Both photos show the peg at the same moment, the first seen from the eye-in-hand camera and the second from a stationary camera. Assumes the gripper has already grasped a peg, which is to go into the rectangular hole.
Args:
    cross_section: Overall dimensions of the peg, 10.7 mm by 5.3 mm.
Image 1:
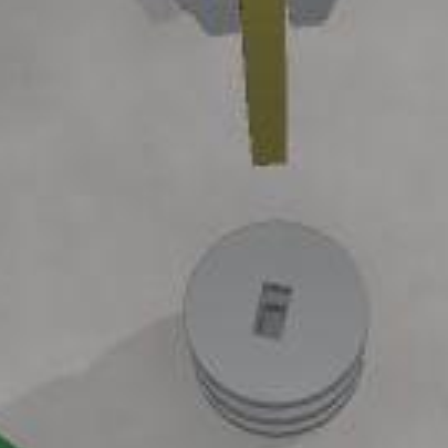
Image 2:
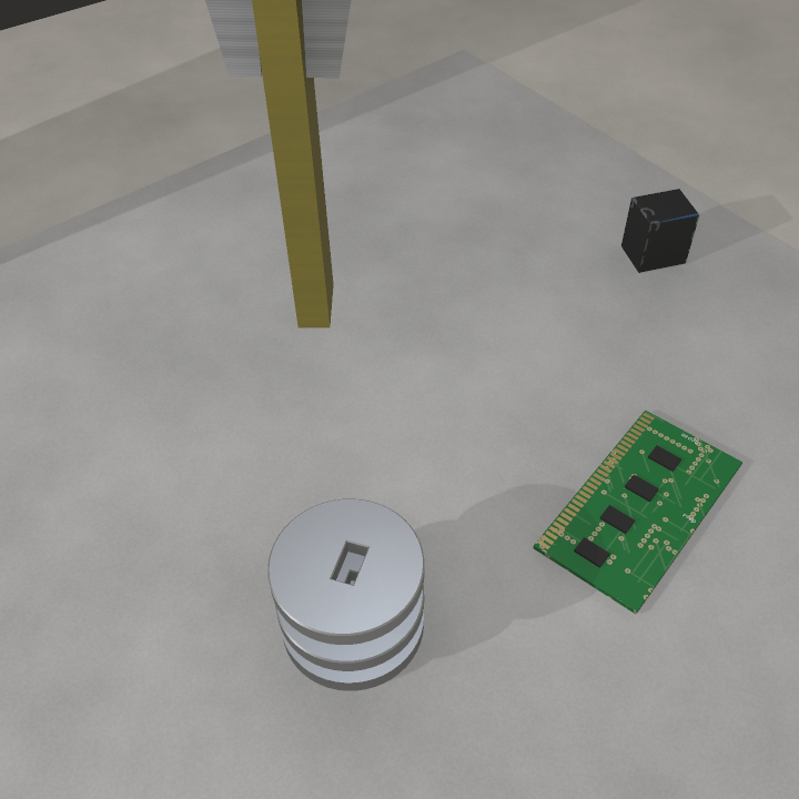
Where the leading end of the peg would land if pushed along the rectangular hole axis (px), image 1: (274, 301)
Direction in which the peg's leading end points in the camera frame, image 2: [0.02, 0.65, 0.76]
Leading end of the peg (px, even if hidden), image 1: (266, 134)
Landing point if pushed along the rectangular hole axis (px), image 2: (347, 568)

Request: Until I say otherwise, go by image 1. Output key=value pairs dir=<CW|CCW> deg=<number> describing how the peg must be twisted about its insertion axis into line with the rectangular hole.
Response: dir=CW deg=18

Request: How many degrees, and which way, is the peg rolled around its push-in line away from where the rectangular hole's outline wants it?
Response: 18° counterclockwise.
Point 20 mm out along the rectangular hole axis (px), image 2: (344, 517)
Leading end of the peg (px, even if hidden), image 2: (316, 308)
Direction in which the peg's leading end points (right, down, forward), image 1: [0.02, 0.47, 0.88]
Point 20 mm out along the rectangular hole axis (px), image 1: (270, 280)
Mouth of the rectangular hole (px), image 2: (350, 562)
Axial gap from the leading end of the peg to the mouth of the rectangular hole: 87.4 mm
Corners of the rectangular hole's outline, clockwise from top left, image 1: (264, 282), (290, 287), (279, 339), (252, 333)

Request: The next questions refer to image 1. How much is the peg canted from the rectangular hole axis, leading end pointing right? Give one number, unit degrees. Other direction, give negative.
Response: 0
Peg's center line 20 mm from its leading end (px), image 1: (264, 79)
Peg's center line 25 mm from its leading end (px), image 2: (302, 188)
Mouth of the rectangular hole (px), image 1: (271, 310)

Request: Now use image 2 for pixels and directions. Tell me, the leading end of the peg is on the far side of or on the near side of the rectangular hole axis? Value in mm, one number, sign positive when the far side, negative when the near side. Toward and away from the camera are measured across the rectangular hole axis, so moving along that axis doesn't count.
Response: -1.7

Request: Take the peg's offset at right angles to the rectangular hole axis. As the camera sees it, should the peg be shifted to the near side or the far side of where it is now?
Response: the far side
